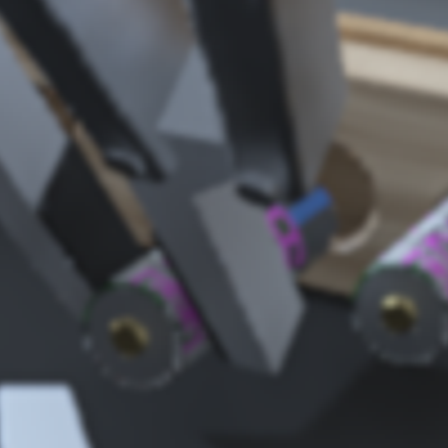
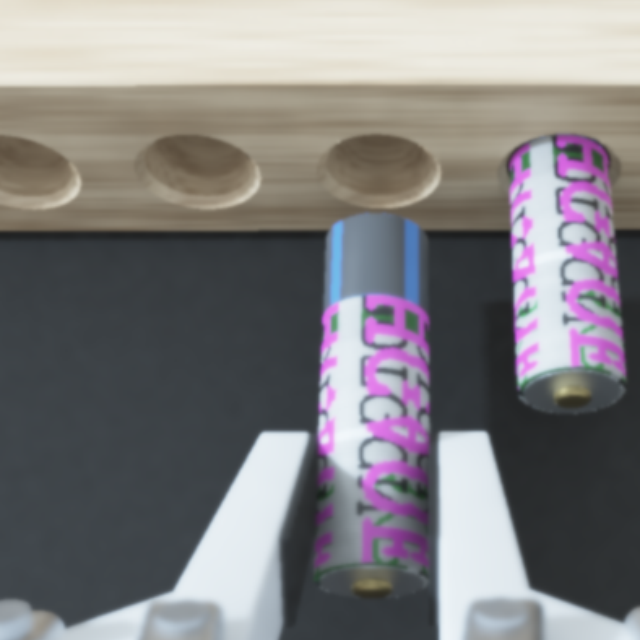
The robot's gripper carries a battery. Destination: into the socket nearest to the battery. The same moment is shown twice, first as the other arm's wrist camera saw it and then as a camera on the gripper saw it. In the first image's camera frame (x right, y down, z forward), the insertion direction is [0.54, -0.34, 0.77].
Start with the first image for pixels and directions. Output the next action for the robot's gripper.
It's lined up and straight, so slide it straight in.
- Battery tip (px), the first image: (293, 218)
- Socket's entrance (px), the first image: (324, 195)
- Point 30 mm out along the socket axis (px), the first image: (239, 257)
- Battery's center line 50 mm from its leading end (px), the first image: (131, 336)
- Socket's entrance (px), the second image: (378, 172)
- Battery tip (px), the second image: (377, 240)
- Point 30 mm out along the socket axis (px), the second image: (375, 356)
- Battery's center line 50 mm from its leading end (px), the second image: (372, 583)
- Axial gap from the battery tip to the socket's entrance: 11.5 mm
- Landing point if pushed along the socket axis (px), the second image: (378, 173)
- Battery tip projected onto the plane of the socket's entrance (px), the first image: (324, 196)
